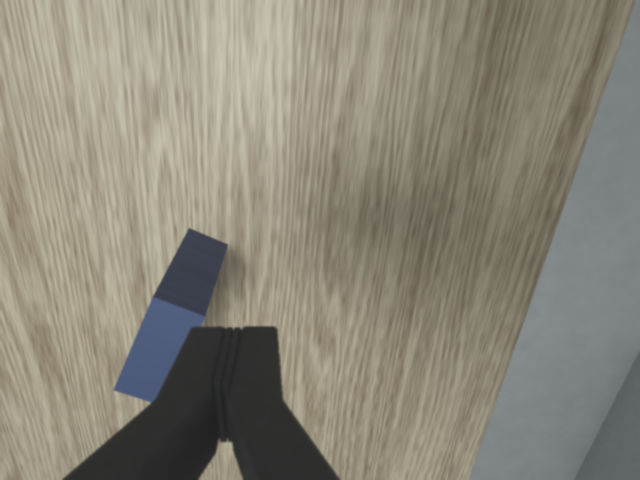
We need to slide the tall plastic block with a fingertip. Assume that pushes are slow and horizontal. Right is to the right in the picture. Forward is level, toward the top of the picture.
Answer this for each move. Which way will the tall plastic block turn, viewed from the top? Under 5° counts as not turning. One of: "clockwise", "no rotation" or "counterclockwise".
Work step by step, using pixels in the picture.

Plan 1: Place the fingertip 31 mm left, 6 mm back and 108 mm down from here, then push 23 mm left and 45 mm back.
Center of mass: (176, 310)
Path: (198, 203) to (161, 289)
Looking along the push, its line passes 11 mm right of the center of mass.
Pushing on the right turns it counterclockwise.
Answer: counterclockwise
